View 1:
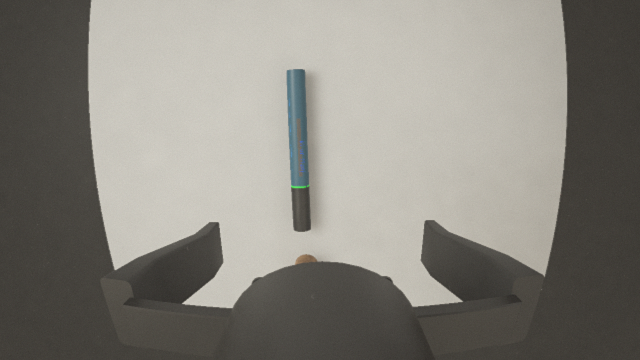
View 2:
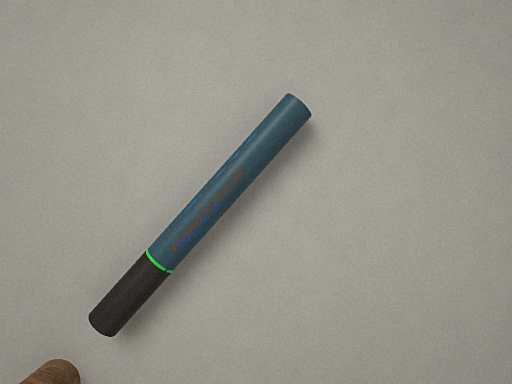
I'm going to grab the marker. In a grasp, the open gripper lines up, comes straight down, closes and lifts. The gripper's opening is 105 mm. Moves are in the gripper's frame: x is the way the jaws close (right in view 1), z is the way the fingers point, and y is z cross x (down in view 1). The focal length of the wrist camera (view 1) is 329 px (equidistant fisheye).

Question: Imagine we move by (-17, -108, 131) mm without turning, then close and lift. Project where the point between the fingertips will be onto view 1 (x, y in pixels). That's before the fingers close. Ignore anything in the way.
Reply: (300, 62)

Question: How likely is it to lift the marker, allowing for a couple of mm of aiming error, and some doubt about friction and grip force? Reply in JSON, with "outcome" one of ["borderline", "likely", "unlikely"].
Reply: {"outcome": "likely"}

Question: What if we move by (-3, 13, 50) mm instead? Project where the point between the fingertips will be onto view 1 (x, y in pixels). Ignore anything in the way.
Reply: (318, 232)

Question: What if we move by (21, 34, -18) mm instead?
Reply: (365, 318)

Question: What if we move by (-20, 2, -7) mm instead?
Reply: (282, 253)

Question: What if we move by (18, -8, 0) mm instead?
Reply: (357, 229)
